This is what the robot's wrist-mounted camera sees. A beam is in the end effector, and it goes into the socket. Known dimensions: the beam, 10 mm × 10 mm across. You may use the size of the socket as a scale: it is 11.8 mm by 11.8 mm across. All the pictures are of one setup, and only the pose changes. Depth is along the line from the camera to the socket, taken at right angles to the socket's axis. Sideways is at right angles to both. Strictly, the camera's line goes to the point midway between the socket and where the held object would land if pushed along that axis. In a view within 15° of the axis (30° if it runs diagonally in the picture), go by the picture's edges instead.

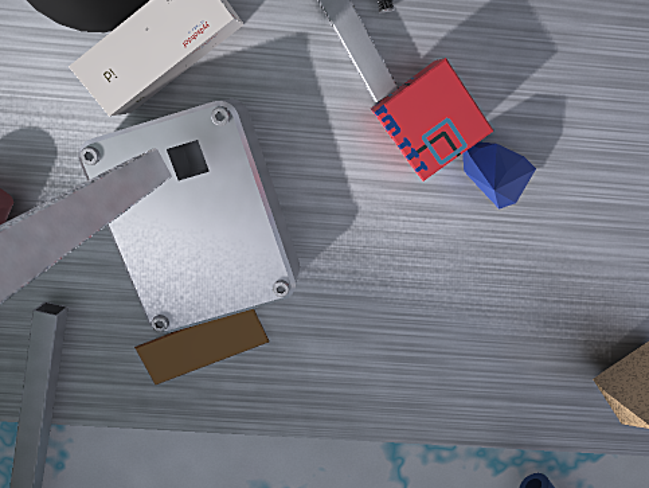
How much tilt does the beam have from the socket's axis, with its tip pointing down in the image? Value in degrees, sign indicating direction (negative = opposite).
-3
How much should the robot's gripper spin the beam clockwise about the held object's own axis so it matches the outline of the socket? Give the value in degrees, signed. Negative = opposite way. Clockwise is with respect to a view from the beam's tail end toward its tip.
7
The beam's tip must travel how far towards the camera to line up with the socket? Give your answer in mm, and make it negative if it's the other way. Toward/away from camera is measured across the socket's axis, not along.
3.0
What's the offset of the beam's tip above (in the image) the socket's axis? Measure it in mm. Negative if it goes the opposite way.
2.7
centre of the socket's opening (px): (187, 160)

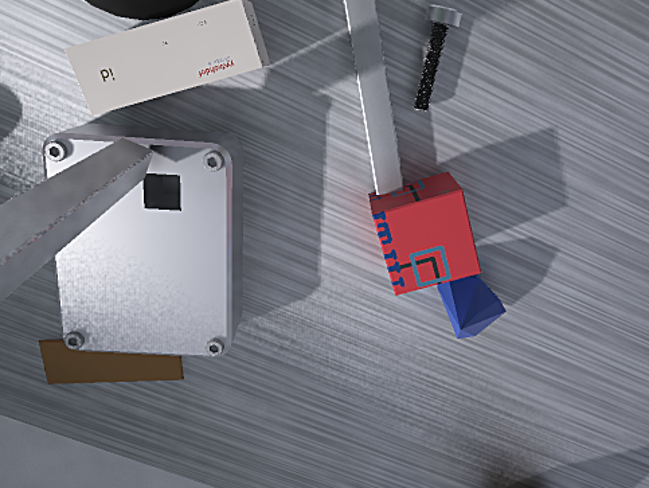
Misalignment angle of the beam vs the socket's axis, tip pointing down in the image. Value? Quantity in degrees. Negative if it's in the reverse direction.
-1
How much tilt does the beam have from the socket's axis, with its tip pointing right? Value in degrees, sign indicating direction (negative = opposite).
-3
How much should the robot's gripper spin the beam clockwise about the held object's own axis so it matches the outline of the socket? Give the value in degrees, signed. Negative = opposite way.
-20
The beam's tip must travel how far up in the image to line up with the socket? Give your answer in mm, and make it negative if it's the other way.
-12.0
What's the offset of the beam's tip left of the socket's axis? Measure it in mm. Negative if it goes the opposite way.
5.4
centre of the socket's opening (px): (162, 192)

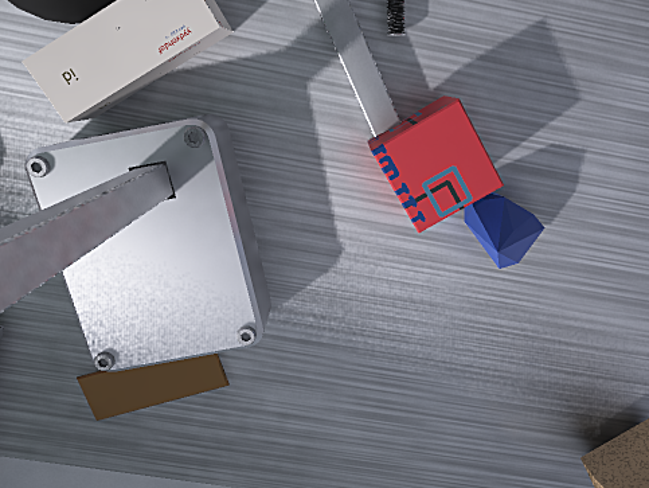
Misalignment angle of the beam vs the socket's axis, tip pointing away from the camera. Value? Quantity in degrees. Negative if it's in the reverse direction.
0
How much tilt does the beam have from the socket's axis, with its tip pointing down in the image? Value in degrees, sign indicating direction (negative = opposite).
0
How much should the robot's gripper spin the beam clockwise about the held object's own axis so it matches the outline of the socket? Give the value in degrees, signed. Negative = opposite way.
0
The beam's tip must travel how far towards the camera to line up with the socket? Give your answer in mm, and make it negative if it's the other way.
-0.4
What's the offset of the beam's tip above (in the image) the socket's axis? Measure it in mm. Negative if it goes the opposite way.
0.1
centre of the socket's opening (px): (152, 183)

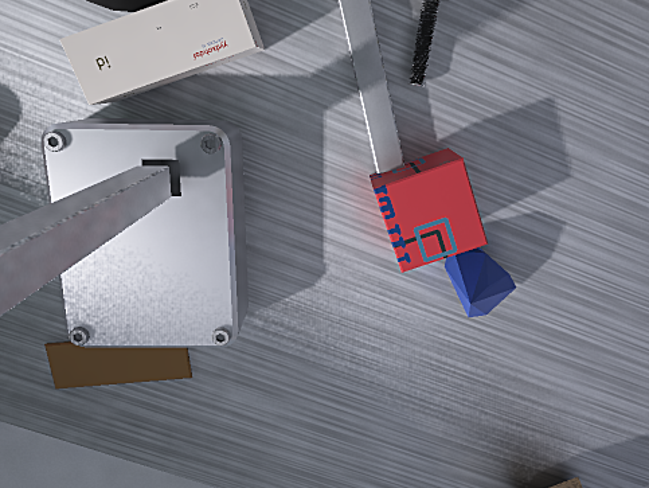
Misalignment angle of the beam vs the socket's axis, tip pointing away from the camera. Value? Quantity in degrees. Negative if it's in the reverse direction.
0
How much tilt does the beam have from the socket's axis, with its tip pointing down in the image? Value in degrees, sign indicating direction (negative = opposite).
0
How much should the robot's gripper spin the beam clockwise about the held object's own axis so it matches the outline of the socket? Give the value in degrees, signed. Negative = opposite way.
0
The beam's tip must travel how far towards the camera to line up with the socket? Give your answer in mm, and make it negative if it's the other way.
0.0
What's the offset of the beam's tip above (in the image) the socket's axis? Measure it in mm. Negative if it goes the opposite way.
0.0
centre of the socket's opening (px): (161, 177)

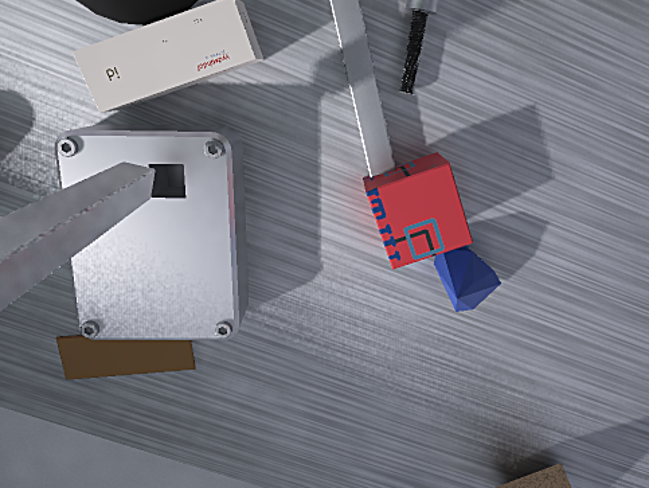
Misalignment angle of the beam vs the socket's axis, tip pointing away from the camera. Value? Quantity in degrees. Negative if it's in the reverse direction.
2
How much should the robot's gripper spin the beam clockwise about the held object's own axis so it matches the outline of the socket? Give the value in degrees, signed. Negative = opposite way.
-13
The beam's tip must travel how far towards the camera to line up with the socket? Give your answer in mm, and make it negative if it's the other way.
1.2
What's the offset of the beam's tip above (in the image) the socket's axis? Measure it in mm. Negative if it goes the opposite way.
4.8
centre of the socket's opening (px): (167, 181)

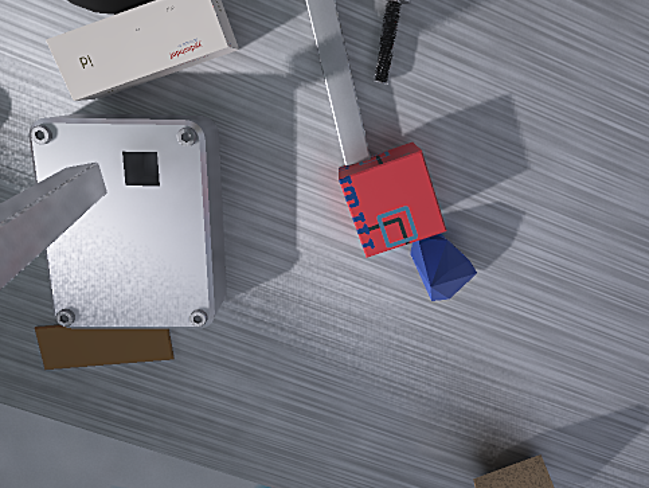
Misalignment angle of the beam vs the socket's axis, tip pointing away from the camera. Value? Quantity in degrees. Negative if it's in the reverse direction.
9
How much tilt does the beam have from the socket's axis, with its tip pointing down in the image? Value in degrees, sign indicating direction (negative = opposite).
-4
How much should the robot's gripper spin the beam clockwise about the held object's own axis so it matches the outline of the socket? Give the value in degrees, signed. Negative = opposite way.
10
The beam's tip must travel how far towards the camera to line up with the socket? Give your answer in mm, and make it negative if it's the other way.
7.9
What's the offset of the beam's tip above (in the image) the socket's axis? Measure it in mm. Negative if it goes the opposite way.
3.3
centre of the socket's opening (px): (141, 168)

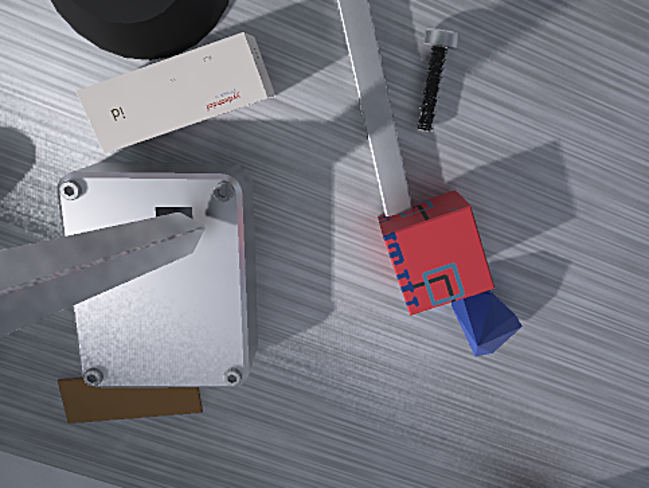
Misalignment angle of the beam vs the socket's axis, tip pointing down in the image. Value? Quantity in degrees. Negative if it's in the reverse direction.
9
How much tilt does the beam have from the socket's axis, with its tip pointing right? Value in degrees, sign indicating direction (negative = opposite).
4
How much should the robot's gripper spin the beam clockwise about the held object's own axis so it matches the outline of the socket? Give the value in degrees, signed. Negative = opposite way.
-27
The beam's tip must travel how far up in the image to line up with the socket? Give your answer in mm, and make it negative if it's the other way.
0.5
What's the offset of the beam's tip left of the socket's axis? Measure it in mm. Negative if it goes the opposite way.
-5.6
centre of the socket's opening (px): (174, 224)

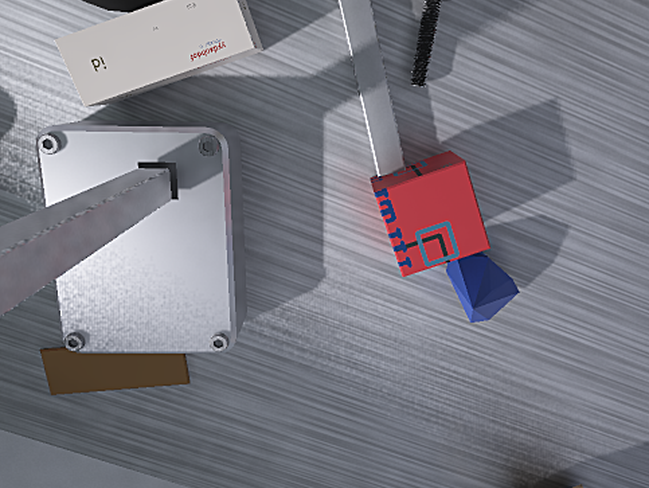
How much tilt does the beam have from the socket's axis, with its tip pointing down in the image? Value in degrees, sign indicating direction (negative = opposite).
0
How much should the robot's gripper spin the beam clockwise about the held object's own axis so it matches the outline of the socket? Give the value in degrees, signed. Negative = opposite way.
0
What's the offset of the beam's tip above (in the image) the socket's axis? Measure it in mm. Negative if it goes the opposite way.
-0.4
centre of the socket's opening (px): (158, 180)
